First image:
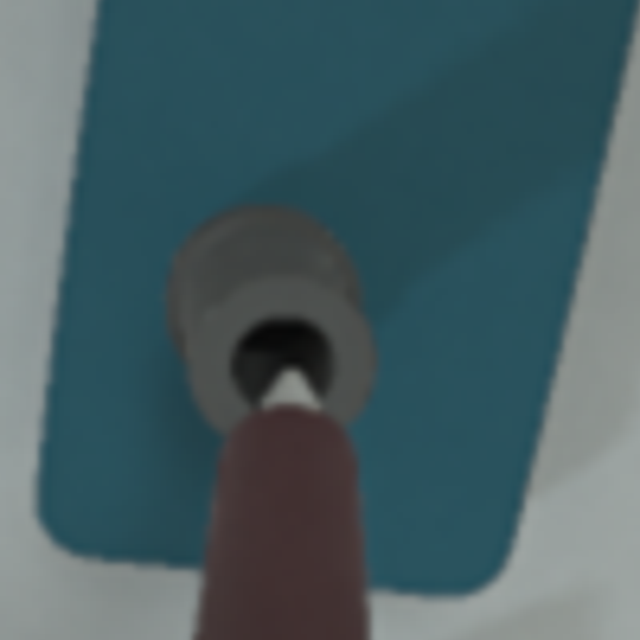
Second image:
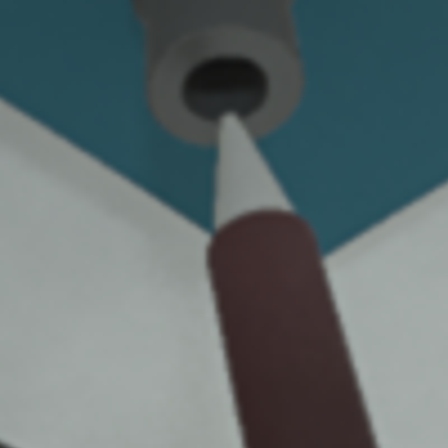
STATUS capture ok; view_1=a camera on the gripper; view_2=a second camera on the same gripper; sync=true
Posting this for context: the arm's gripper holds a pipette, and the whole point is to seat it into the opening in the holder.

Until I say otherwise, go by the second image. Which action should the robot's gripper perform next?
Tilt the pipette's rear end 4 deg left and 5 deg farther from the camera, pivoting on its tip. Then slide it straight in.
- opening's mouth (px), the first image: (283,366)
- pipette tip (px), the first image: (291,379)
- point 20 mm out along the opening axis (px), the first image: (302,423)
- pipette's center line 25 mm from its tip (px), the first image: (288,462)
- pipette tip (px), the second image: (229,120)
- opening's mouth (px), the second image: (225,89)
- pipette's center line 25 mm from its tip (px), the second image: (259,242)
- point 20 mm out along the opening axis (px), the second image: (237,189)
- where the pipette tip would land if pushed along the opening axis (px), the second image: (226,91)
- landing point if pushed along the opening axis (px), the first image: (285,363)
